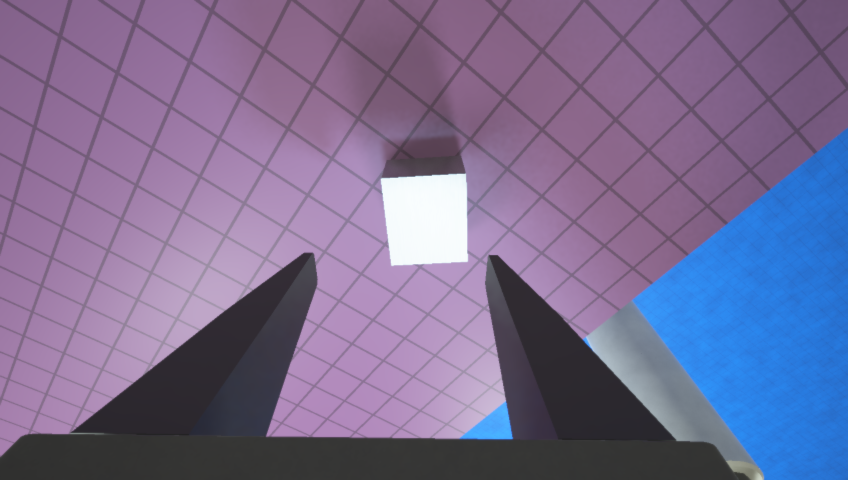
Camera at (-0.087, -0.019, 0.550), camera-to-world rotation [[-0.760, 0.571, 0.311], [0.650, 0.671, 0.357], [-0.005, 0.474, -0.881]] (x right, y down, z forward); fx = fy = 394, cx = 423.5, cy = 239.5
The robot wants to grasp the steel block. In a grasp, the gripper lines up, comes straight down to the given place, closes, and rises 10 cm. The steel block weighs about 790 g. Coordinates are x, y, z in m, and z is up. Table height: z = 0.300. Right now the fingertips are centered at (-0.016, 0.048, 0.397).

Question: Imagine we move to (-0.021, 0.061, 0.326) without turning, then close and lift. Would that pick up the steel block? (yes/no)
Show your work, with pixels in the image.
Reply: Open fingertips: (366, 214) and (490, 215)
Their height above the table: 0.026 m
Way in: clear.
The fingers overlap it by 0.011 m from their tips.
Width at the pads: 0.049 m
Once gripped, the pads press on it head-on.
Weight: about 790 g
Center of mass: (426, 210), 0.000 m horizontally from the middle of where it's gripped
The pads can hold that.
Answer: yes
